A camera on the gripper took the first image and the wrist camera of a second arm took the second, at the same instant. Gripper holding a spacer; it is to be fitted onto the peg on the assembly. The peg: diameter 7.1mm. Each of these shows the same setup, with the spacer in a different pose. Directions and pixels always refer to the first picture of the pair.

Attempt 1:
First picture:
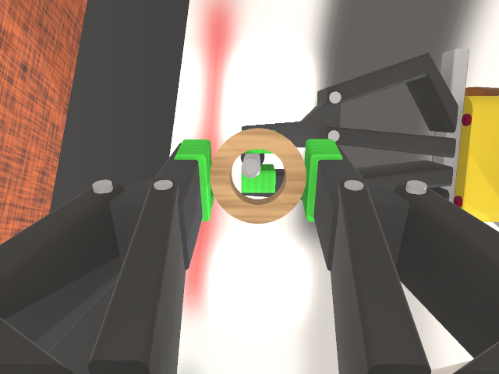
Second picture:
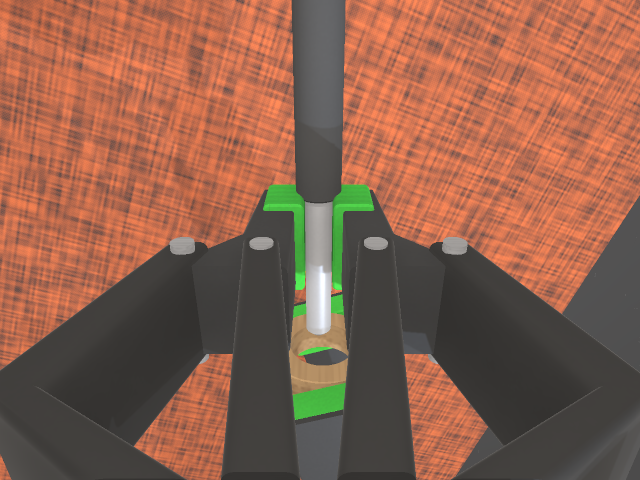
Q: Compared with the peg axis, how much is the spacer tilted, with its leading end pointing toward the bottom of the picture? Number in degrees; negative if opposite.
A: 0.0
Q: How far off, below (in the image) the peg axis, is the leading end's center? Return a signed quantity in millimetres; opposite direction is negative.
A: 1.1
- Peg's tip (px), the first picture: [250, 169]
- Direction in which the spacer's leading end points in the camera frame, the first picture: [0.03, -0.19, 0.98]

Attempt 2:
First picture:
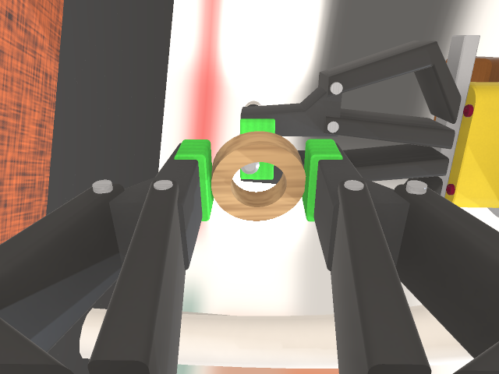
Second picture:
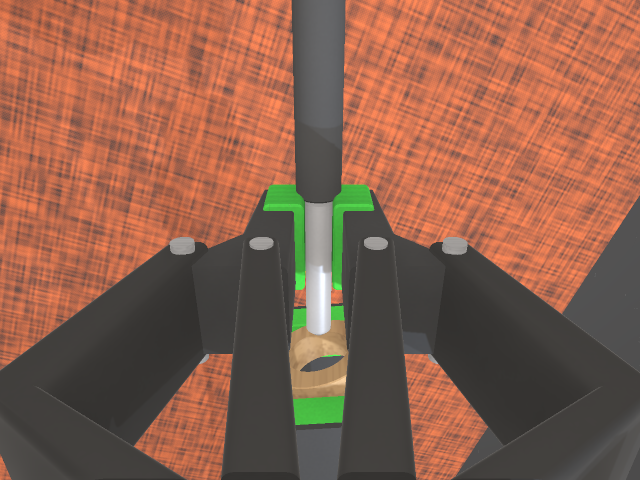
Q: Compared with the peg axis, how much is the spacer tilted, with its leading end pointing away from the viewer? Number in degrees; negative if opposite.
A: -14.5
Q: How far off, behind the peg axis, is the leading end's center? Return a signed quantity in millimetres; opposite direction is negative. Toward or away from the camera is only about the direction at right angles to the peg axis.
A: -0.2
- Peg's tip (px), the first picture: [249, 166]
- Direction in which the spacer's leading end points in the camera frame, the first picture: [-0.05, -0.59, 0.80]

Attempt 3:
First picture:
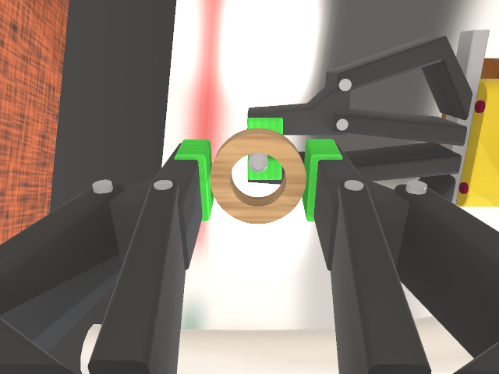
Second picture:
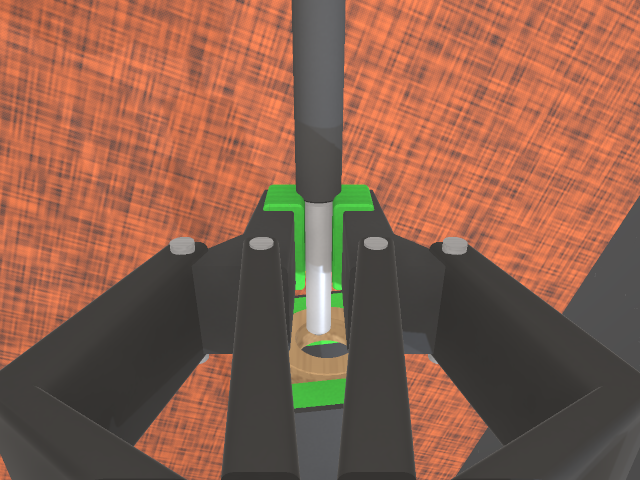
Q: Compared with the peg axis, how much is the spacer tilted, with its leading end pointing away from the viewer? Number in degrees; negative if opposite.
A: -0.3
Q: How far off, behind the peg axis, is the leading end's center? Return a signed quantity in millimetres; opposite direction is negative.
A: 2.4
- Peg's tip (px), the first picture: [258, 164]
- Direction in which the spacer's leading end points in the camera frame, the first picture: [0.03, -0.34, 0.94]

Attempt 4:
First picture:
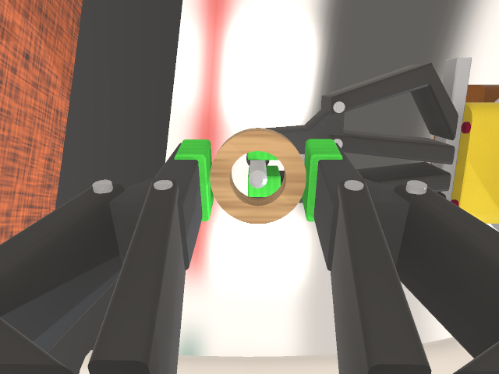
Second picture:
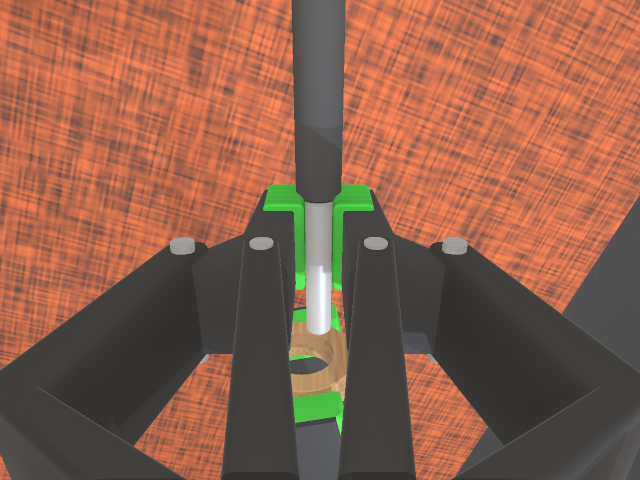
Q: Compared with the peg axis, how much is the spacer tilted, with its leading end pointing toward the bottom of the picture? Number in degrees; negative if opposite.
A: 0.0
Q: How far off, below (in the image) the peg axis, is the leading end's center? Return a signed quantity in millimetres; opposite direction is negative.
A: -4.8
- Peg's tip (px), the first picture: [257, 180]
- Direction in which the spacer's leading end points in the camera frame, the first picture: [0.03, -0.27, 0.96]
